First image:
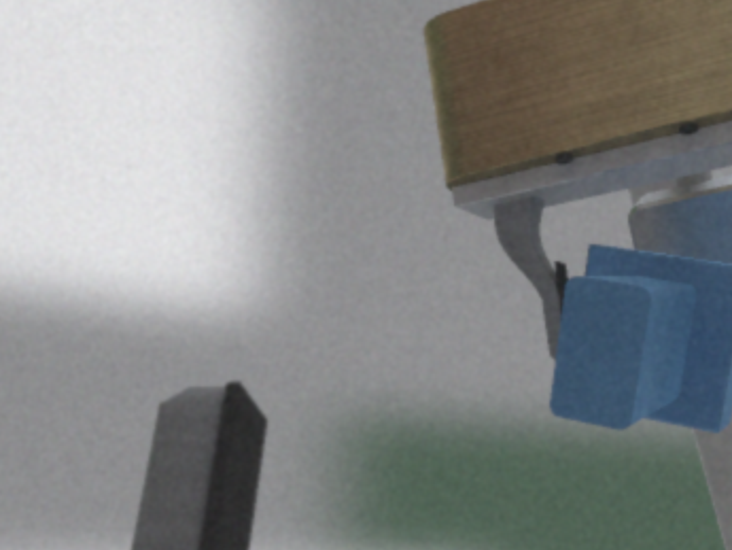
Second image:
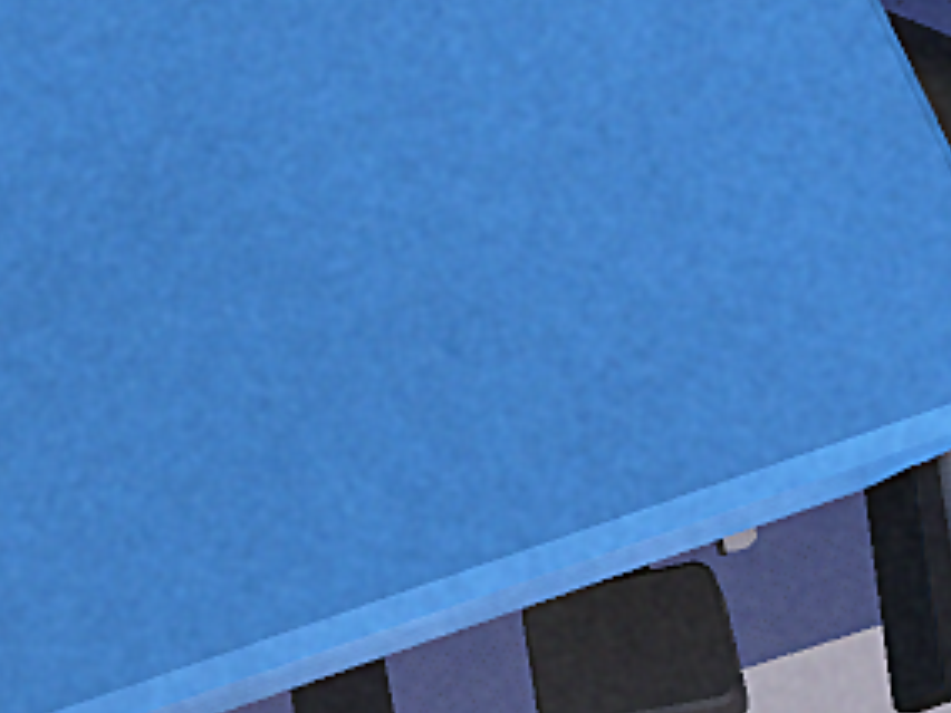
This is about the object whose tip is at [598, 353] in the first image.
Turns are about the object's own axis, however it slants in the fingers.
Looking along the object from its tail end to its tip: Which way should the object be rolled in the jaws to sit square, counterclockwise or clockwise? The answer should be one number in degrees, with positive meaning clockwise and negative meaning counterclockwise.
19
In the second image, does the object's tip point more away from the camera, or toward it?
Away
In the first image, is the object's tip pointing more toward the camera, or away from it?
Toward
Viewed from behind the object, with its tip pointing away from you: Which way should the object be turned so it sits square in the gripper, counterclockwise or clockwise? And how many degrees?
Clockwise, 19°
